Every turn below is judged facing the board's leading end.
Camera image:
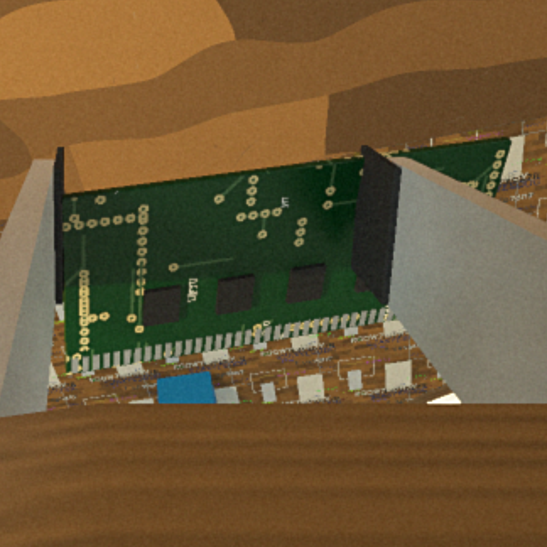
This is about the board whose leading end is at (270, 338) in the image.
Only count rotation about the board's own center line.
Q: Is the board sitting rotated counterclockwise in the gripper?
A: No

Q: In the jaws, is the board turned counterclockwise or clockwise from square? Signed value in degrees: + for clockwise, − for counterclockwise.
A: 13.2
